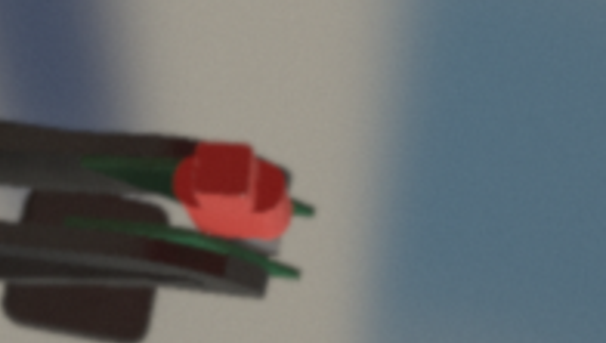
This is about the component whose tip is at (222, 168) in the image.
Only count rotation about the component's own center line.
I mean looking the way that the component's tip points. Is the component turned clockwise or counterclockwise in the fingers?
clockwise
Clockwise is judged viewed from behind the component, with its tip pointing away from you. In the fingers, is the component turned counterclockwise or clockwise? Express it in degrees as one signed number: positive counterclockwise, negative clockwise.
-8
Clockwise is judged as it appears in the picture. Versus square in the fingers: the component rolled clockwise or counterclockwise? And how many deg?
8° counterclockwise
